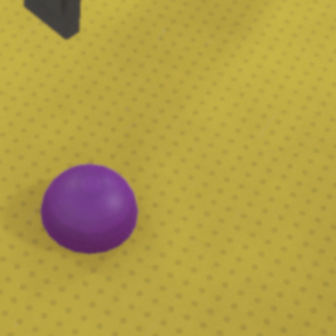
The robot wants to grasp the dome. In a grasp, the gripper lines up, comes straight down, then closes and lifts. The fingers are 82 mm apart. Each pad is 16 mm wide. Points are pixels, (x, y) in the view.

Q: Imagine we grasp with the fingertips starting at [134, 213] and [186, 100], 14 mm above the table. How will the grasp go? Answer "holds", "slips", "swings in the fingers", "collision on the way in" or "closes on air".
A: collision on the way in
